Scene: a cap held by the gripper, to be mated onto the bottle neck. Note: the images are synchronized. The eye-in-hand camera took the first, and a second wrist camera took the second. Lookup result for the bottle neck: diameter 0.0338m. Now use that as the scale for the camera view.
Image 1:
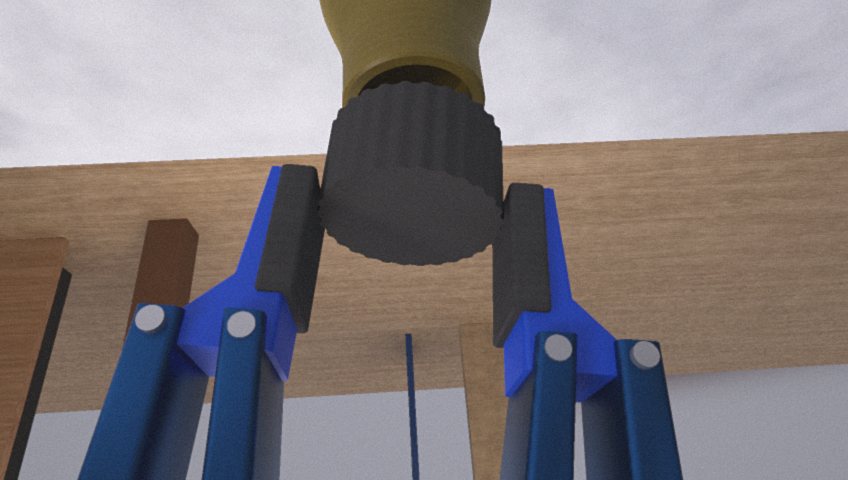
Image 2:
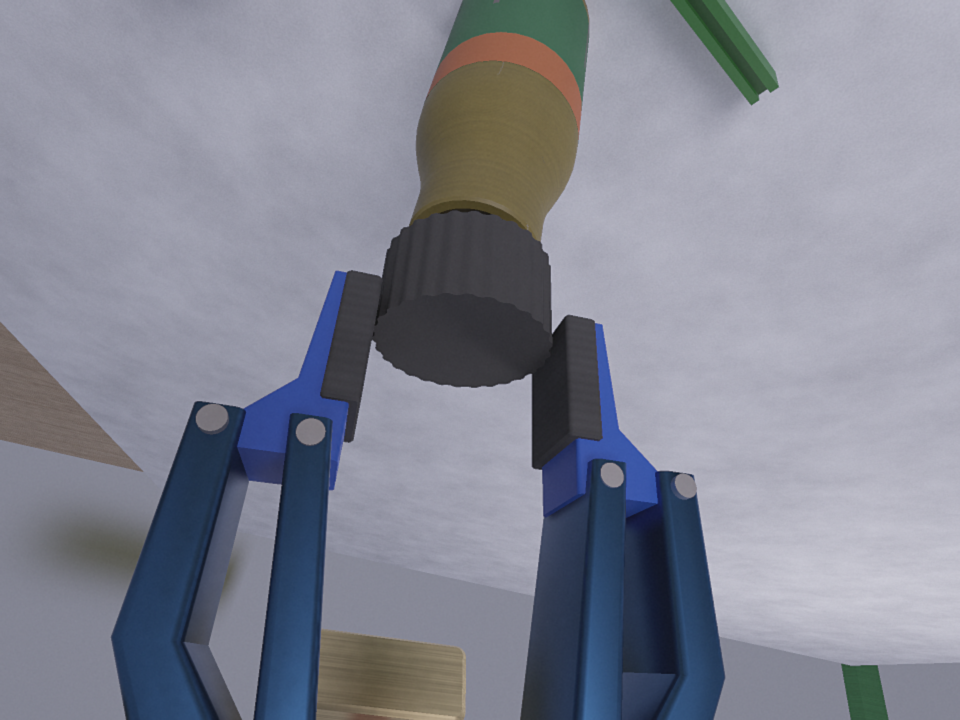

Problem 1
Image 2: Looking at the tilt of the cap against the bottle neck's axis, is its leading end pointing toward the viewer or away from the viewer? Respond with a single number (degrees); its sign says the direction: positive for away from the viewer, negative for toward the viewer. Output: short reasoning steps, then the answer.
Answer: Leading end at [468, 271]
20 mm back along its center line: [462, 341]
If it were straight, that would be at [452, 338]
The difference has a component of 1.4 px away from the viewer
At about 2.51 px/mm, that's 1.4 / 2.51 = 0.6 mm
Its tail end leans asin(0.6 / 20) = 2° that way, so its leading end points toward the viewer
So: -2
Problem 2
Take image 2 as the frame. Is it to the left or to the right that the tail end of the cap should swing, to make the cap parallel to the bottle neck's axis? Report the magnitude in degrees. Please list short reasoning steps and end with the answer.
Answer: Leading end at [468, 271]
20 mm back along its center line: [462, 341]
If it were straight, that would be at [452, 338]
The difference has a component of 10.5 px to the right
At about 4.53 px/mm, that's 10.5 / 4.53 = 2.3 mm
Its tail end leans asin(2.3 / 20) = 7° that way, so its leading end points to the left
So: 7° left
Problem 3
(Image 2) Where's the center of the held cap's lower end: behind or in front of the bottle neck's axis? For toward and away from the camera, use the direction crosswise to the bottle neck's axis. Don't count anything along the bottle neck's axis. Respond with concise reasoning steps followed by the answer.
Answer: Image 2: leading end at [468, 271], bottle neck at [472, 251]
Image 1: leading end at [416, 144], bottle neck at [414, 109]
Let g be the gap along the axis, d the offset away from image 2's camera, and s the offset to the right in image 2
s ≈ 0.1 mm
In image 2 it looks 4.8 mm out along the axis: 0.73 g + 0.68 d = 4.8
In image 1 it looks 8.1 mm out along the axis: 0.74 g - 0.67 d = 8.1
Solving: g = 8.8 mm, d = -2.4 mm
So: in front
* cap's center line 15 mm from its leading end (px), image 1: [412, 198]
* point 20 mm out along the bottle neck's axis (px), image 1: [419, 178]
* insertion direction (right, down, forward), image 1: [-0.06, -0.88, 0.48]
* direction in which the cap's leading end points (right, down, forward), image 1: [0.05, -0.86, 0.50]
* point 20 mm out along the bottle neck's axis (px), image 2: [457, 313]
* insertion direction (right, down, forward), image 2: [0.16, -0.83, 0.53]
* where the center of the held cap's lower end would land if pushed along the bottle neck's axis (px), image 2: [474, 244]
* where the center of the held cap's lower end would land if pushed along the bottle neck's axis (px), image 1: [414, 115]
